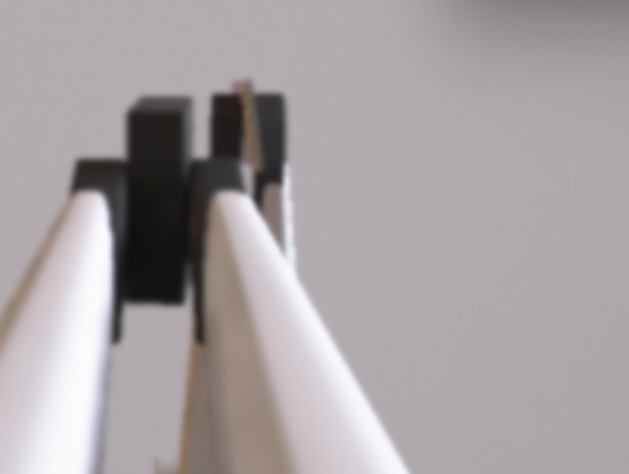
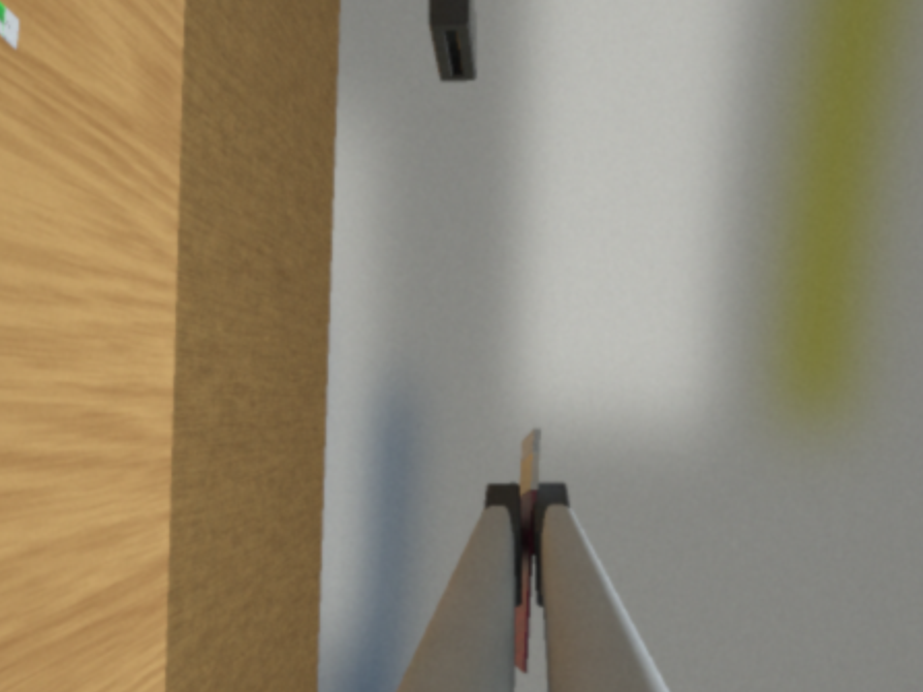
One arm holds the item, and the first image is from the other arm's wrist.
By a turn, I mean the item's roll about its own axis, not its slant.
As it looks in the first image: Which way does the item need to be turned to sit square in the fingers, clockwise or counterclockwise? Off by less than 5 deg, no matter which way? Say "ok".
Clockwise
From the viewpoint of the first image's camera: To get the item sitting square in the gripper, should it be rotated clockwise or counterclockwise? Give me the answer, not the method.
Clockwise
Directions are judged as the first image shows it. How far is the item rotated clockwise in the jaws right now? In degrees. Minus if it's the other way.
-7
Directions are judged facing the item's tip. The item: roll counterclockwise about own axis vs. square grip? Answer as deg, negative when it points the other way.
+7
